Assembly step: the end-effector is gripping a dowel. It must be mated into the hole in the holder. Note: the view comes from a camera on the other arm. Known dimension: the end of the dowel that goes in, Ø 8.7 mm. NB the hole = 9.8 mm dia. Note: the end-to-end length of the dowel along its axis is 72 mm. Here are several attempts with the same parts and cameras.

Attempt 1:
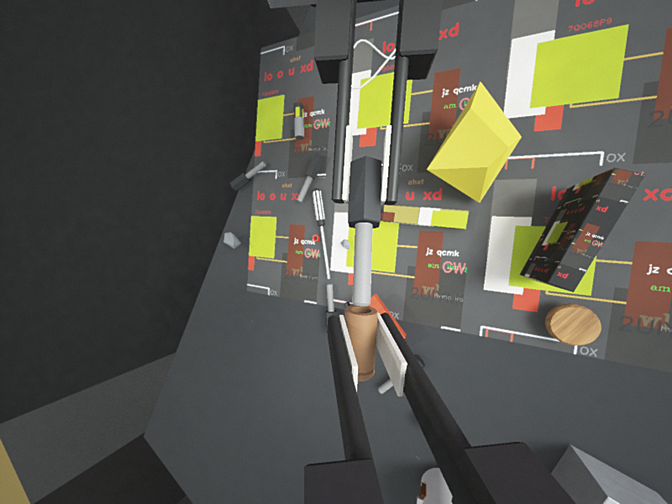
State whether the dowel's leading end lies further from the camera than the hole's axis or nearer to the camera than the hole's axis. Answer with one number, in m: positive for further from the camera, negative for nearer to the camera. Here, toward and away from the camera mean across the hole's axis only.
-0.0018

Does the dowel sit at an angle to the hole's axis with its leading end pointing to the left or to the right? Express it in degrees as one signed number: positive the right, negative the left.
1

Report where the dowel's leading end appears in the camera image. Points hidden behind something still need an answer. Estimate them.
(361, 305)

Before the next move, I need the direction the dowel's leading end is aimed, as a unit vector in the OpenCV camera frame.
[-0.06, 0.98, -0.18]

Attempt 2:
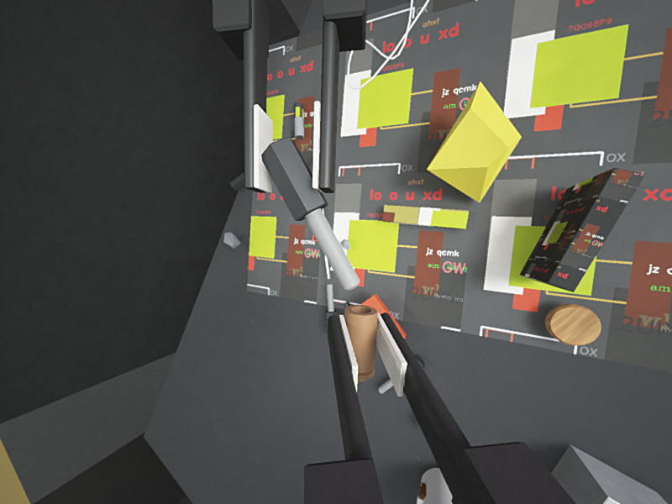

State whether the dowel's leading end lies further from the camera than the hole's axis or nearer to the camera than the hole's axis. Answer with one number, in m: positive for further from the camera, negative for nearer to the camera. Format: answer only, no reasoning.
-0.0007

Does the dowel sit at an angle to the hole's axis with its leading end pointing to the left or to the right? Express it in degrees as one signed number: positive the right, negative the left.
31

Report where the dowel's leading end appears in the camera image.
(353, 287)

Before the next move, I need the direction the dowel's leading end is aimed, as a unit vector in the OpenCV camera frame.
[0.48, 0.87, 0.06]

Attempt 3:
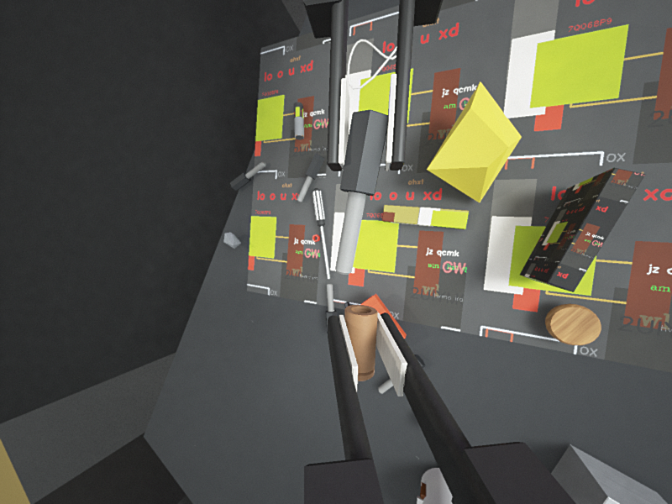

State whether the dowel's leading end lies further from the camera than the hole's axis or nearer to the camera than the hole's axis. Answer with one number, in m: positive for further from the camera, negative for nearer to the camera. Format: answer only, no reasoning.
0.0075

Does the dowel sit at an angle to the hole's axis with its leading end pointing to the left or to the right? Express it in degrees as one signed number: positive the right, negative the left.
-8

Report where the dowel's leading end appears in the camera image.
(342, 272)

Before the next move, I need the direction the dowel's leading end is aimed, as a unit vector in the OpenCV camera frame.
[-0.16, 0.96, 0.22]

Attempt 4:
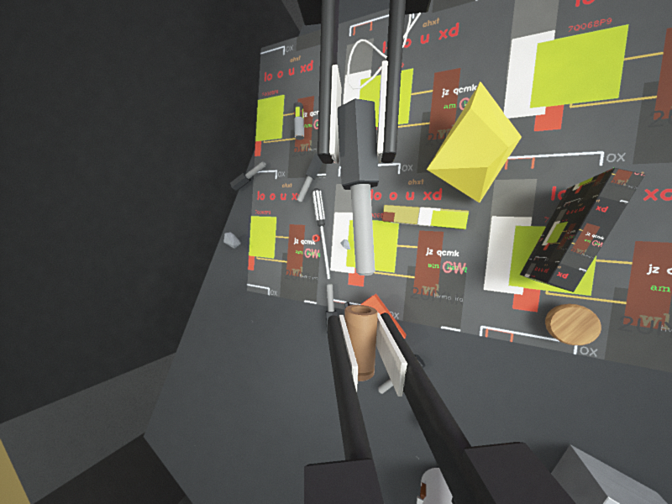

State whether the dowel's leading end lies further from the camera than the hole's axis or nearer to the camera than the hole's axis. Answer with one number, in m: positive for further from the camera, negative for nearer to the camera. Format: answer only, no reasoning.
-0.0036

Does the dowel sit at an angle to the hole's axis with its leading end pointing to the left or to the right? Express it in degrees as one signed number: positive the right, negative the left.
6

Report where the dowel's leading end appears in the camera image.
(365, 274)

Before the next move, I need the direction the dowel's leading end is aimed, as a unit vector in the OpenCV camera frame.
[0.07, 1.00, 0.07]

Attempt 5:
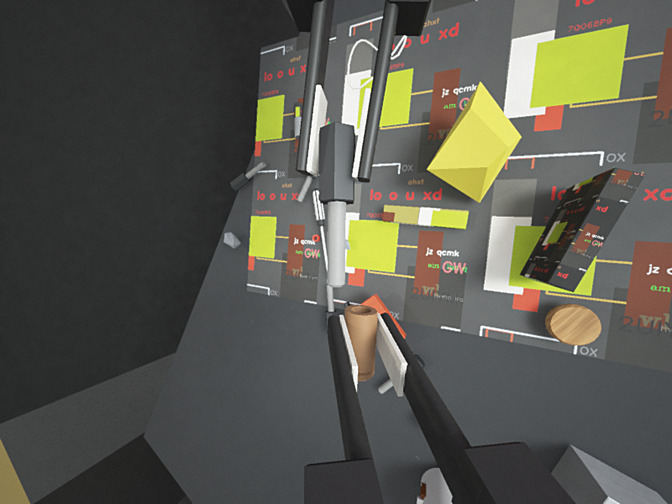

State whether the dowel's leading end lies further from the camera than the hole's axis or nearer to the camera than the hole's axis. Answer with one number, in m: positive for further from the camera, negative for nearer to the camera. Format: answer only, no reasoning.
0.0005

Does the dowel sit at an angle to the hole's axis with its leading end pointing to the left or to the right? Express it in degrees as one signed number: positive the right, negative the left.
2

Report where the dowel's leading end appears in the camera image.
(335, 286)

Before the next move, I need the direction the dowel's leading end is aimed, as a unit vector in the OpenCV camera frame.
[-0.01, 1.00, 0.07]

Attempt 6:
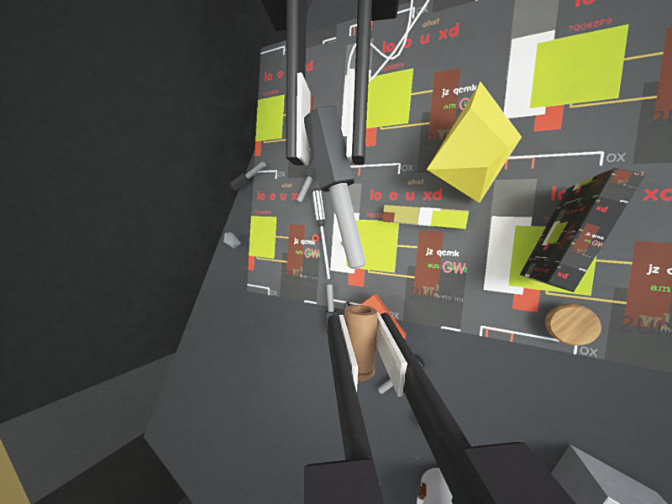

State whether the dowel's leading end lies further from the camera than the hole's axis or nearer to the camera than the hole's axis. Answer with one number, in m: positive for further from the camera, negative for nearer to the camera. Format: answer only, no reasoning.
0.0018

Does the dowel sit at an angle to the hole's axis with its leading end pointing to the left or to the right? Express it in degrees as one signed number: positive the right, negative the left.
16

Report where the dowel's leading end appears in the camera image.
(357, 267)

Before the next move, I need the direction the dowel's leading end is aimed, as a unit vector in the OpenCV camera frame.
[0.24, 0.97, 0.05]

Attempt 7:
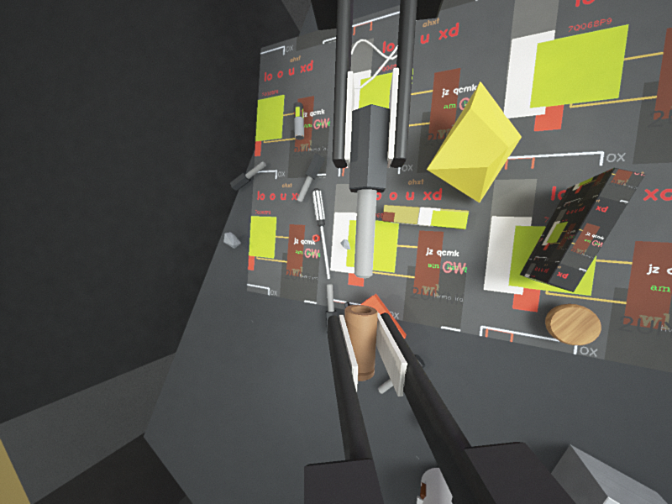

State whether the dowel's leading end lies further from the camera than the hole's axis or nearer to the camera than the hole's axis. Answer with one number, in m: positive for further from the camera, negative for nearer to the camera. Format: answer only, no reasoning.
0.0000

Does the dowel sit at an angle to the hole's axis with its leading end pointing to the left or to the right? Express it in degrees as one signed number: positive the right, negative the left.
0

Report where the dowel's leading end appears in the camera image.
(362, 276)

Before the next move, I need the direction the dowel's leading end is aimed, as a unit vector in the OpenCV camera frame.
[-0.03, 0.99, 0.11]

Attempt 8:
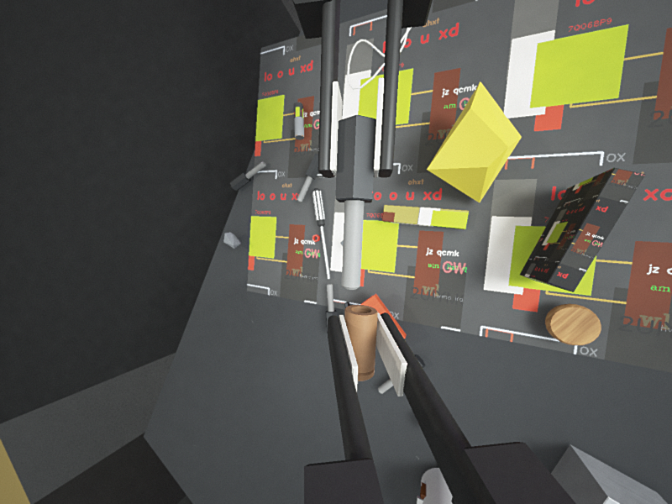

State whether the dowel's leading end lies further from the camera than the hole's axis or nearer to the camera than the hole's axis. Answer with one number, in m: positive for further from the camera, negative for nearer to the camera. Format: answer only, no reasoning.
-0.0027

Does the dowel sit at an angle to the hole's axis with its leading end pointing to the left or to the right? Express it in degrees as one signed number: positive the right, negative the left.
0

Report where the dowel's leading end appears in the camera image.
(350, 288)

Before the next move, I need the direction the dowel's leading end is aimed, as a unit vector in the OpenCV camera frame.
[-0.03, 0.99, 0.11]
